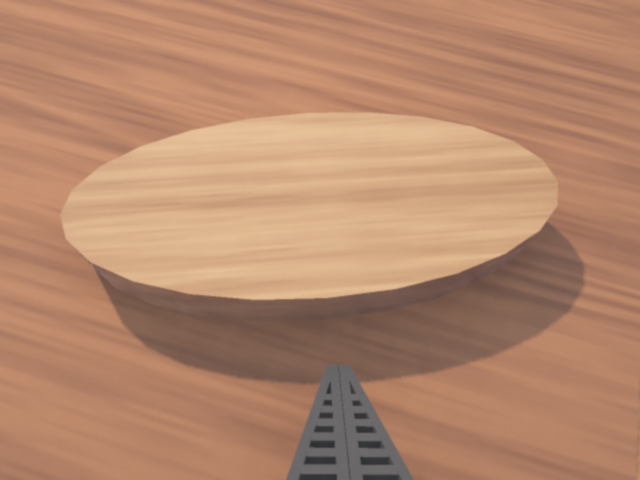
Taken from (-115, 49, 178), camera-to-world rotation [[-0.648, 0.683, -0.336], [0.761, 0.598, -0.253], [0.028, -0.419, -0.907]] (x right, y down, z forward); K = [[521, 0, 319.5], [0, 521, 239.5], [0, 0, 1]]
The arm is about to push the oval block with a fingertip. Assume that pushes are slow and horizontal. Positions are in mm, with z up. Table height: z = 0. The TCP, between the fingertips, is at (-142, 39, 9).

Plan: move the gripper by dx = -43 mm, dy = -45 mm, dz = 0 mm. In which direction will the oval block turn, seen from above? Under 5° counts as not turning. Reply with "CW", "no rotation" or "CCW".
no rotation
